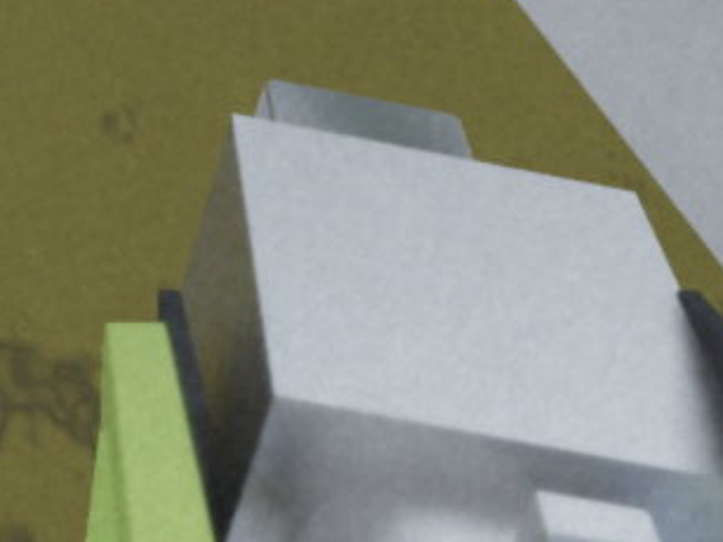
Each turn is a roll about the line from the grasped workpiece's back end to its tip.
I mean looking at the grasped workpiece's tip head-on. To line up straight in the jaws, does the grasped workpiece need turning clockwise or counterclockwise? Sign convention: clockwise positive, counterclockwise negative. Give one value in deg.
11.9

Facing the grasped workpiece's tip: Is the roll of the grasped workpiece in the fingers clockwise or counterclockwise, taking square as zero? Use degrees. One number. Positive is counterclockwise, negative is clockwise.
11.9

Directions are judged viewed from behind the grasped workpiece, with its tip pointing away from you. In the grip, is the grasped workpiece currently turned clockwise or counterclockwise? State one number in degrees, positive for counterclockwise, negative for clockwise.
-11.9

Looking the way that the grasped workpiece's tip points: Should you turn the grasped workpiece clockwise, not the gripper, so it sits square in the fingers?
no
